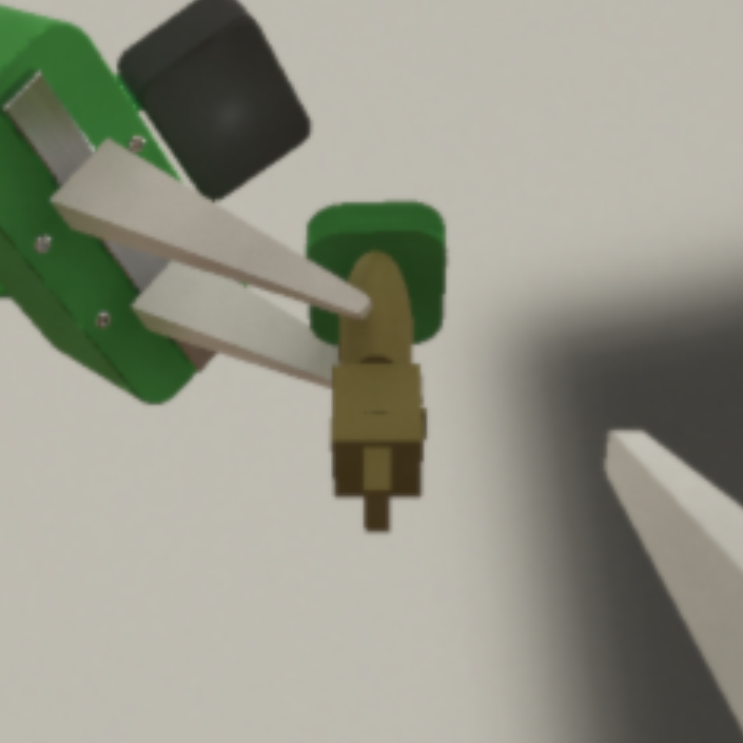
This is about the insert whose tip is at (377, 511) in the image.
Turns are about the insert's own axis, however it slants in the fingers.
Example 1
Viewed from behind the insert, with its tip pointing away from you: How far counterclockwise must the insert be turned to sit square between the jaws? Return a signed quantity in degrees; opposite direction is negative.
-19
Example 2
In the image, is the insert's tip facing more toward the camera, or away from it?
Toward
